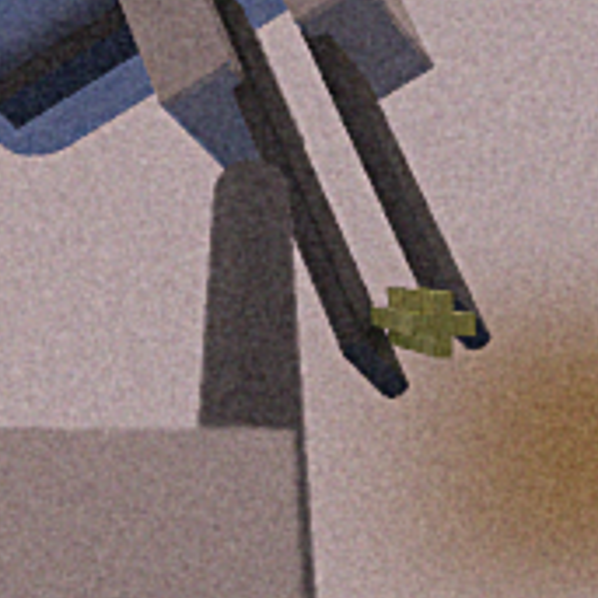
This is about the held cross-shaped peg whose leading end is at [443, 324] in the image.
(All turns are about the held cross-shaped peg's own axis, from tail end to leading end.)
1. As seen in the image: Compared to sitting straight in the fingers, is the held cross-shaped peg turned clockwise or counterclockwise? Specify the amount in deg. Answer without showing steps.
Clockwise, 31°
